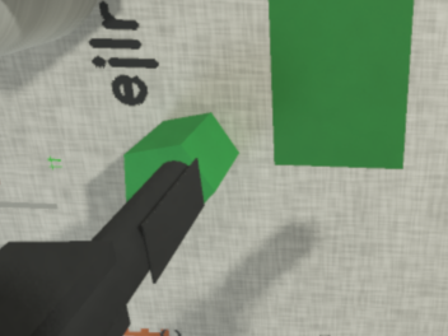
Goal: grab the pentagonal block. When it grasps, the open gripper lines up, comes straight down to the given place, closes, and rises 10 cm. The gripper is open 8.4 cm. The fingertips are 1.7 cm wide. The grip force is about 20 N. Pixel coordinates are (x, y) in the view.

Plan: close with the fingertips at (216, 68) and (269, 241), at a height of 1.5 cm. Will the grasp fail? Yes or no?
Yes
